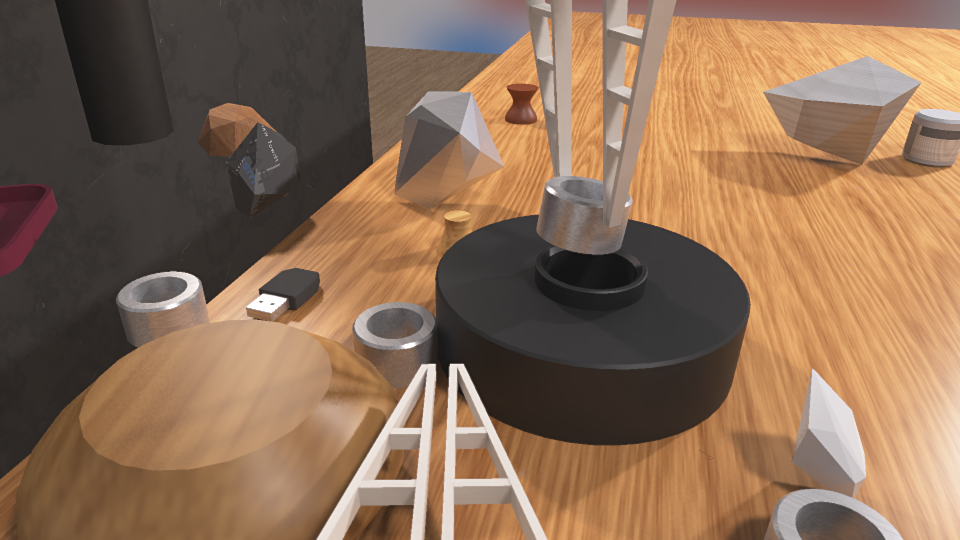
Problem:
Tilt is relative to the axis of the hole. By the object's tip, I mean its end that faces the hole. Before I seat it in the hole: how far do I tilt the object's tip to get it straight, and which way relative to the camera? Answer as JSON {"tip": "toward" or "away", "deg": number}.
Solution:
{"tip": "away", "deg": 4.2}

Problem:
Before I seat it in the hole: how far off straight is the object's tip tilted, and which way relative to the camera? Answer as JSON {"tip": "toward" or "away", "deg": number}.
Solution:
{"tip": "toward", "deg": 4.2}

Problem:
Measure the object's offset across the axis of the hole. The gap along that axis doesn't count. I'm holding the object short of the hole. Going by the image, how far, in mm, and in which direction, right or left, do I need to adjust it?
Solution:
5.3 mm, right

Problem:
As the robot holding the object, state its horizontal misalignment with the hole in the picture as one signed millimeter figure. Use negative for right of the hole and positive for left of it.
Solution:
+5.3 mm

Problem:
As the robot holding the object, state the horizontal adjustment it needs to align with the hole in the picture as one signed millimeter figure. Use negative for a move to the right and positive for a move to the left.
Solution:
-5.3 mm

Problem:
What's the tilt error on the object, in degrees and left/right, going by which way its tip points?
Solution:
6.5° left

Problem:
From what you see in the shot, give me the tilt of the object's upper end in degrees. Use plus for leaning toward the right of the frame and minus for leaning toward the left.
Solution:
6.5°

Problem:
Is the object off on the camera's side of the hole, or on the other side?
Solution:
the other side

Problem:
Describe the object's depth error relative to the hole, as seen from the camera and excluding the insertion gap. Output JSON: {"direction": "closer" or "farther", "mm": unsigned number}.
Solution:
{"direction": "farther", "mm": 4.0}

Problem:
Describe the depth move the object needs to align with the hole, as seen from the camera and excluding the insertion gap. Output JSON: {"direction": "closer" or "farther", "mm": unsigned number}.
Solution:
{"direction": "closer", "mm": 4.0}
